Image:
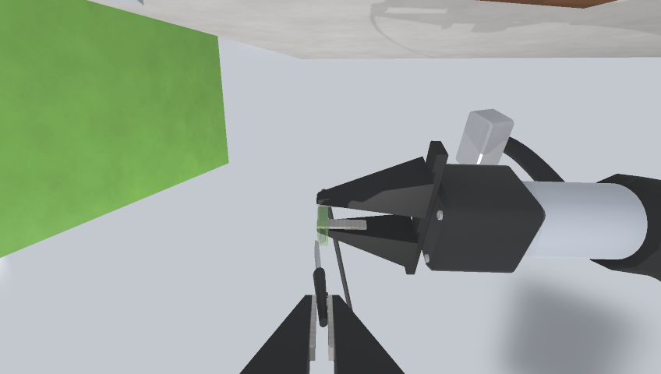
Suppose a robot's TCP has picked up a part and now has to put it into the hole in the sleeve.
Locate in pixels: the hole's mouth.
(322, 236)

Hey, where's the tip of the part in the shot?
(316, 245)

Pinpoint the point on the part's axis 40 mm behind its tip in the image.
(323, 315)

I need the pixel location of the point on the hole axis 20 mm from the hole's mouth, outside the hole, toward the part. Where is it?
(322, 265)

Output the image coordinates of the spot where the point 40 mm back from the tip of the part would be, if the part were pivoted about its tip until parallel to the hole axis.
(314, 313)

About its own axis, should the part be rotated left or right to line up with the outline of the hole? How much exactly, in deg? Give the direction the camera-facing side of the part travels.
left, 2 degrees

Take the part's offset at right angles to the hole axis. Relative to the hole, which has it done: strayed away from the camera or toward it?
away

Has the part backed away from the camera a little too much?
Yes

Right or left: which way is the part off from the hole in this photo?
It's off to the left.

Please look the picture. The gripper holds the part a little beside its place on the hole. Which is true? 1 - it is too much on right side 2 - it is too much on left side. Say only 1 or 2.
2

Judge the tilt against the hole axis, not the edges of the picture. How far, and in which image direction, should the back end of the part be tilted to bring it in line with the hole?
5° to the left

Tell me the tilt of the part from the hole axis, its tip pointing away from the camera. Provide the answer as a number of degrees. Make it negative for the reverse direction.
-3
